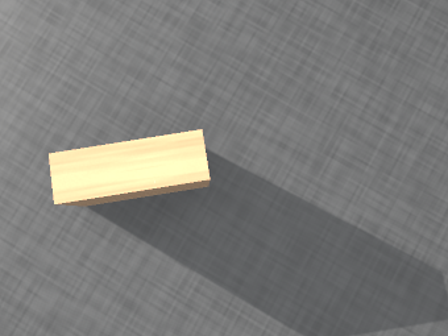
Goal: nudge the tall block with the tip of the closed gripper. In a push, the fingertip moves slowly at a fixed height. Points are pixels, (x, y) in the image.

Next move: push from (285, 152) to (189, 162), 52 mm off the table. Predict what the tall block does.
It slides along with almost no turn.
